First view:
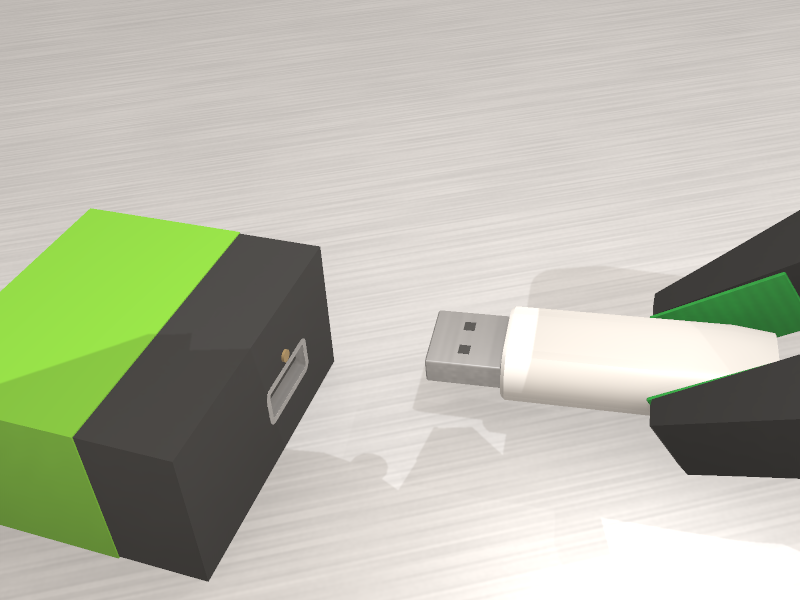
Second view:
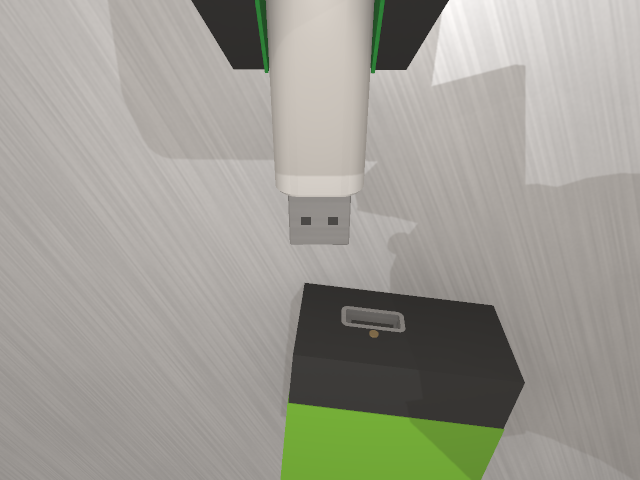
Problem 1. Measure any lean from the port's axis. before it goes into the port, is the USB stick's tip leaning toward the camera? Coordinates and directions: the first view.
yes
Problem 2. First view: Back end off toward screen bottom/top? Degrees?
Toward screen top, 5°
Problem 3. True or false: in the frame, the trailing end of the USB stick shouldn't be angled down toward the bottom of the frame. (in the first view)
False
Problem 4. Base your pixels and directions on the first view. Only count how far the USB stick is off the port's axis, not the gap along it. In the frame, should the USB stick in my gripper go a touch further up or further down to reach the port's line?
down
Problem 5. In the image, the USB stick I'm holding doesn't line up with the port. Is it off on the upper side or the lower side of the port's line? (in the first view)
upper
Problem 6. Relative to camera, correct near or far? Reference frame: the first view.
Near
